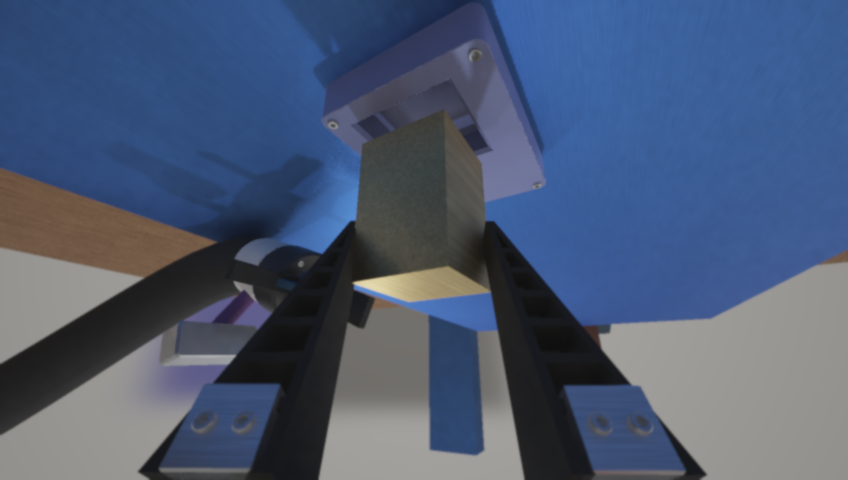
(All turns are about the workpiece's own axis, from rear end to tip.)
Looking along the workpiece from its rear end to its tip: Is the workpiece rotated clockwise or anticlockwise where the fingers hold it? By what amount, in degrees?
30° anticlockwise
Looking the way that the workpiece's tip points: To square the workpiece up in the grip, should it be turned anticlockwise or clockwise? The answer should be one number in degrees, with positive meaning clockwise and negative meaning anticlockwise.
30
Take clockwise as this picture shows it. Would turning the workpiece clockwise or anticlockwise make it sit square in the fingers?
Clockwise
